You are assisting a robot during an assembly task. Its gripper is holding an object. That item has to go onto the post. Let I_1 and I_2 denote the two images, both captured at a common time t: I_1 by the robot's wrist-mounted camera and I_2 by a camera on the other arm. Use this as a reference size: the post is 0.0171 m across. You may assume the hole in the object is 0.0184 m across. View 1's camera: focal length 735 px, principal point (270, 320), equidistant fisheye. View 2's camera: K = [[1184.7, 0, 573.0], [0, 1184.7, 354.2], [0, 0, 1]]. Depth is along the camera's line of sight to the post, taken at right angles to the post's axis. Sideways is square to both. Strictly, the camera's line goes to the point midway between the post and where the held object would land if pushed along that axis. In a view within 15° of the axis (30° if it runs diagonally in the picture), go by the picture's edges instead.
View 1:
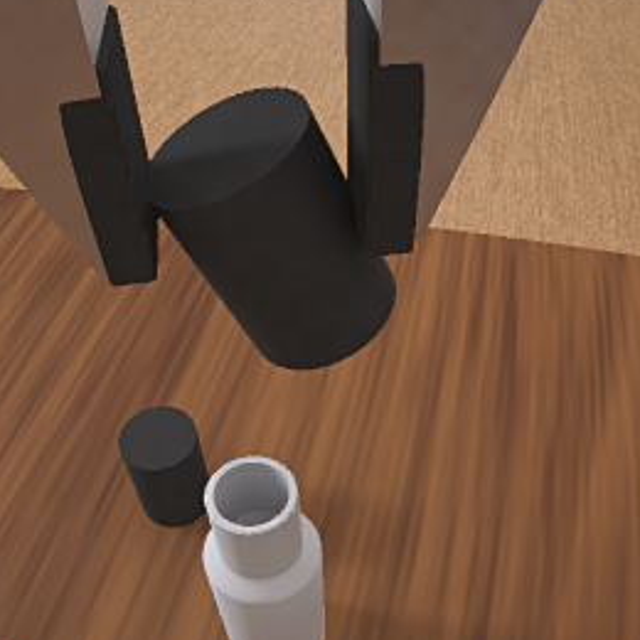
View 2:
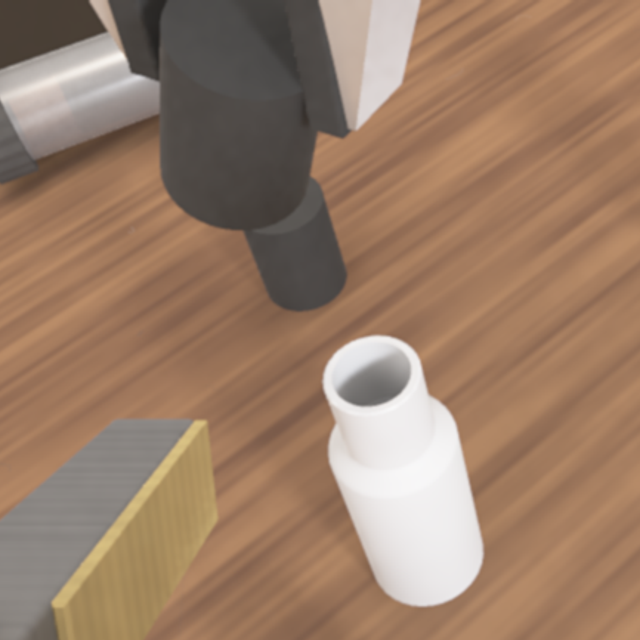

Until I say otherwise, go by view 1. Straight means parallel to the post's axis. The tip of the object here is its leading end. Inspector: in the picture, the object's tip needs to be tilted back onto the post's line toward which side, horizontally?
Left
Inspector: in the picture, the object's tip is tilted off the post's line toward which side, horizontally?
Right
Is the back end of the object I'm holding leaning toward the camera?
Yes.
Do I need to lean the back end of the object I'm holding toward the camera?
No.
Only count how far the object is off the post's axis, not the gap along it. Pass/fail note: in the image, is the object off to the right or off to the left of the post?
Off to the right
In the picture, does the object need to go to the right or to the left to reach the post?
It needs to go to the left.
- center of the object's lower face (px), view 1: (323, 308)
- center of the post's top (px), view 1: (251, 493)
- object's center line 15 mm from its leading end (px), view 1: (277, 232)
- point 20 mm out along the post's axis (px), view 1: (238, 426)
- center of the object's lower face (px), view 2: (235, 171)
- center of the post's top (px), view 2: (371, 373)
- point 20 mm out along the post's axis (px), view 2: (349, 301)
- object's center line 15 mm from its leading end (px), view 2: (241, 107)
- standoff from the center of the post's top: 43.6 mm
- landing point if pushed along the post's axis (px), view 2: (302, 348)
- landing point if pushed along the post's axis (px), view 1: (329, 484)
